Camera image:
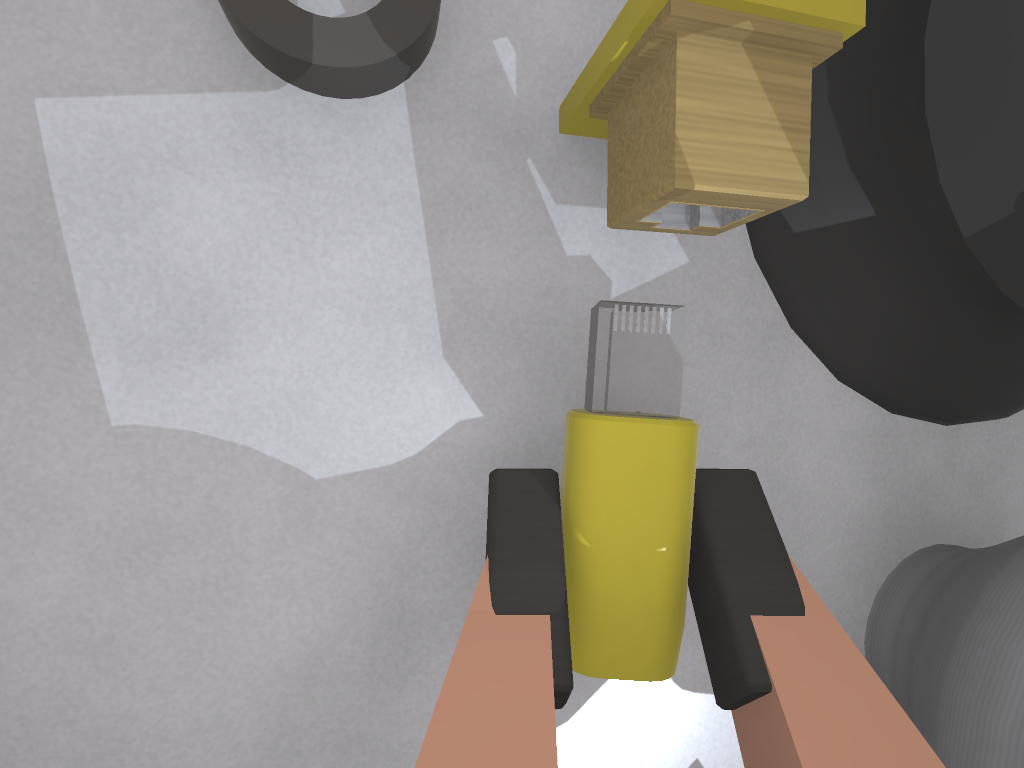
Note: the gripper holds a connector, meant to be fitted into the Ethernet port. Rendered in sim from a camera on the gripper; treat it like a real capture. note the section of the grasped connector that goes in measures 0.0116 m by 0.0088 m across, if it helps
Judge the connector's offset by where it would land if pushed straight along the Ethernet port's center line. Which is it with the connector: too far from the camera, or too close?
Too far from the camera, 2.7 mm.
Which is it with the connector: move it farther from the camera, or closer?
Move it closer to the camera, 2.7 mm.
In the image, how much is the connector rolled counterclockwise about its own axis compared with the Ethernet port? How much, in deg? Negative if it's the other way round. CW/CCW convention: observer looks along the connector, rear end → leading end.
14
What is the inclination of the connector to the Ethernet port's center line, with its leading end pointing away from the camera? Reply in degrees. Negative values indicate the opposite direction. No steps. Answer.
3
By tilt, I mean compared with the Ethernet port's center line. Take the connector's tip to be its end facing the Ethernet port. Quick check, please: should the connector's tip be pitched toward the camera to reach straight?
Yes
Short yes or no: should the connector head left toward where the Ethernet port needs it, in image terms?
No
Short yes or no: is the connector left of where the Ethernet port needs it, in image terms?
Yes
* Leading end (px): (636,306)
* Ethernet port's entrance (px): (697,215)
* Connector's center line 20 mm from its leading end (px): (627,450)
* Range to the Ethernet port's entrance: 6.9 cm
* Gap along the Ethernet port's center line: 10.9 mm
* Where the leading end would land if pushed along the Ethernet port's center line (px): (637,226)
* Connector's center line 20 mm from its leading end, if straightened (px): (635,449)
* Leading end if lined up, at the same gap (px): (696,301)
